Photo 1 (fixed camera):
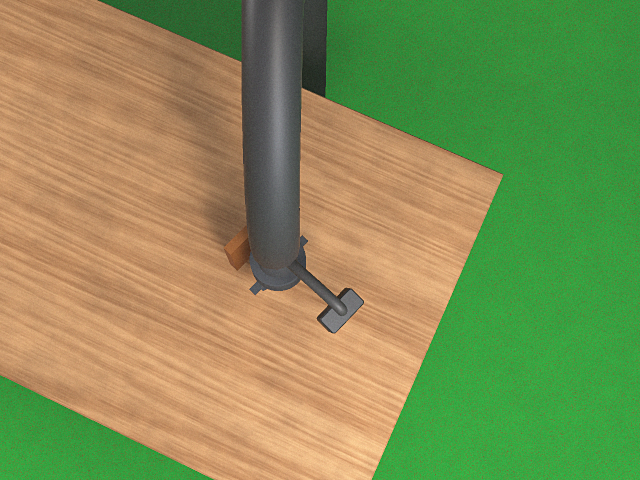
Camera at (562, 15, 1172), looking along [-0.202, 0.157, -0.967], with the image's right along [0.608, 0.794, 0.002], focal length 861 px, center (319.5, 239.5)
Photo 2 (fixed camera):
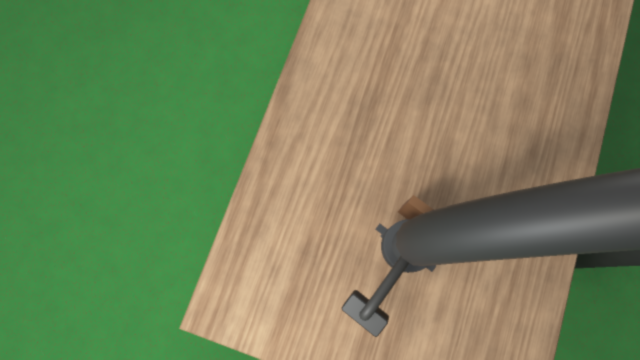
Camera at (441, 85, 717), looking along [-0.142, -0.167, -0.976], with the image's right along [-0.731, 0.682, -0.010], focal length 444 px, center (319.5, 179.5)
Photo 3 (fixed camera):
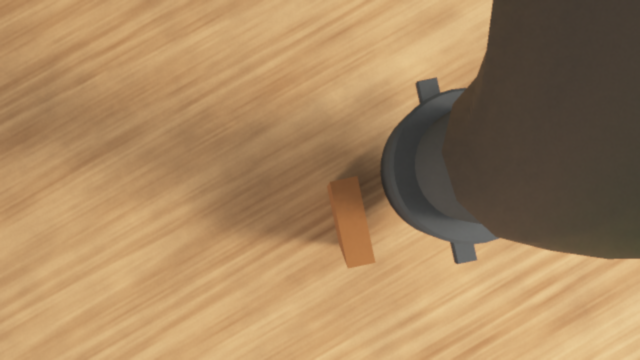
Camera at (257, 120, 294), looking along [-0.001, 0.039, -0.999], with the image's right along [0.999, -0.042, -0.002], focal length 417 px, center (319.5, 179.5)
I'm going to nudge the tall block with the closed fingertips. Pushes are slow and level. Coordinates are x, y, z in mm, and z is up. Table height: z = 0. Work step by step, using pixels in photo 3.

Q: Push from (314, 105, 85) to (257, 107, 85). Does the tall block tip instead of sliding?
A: Center of mass: (346, 217)
Path: (436, 220) to (321, 221)
The push is 85 mm up, and the edge of the base is 8 mm past the center of mass.
Tipping takes table friction over about 0.1, and most tables have more.
Answer: Yes.
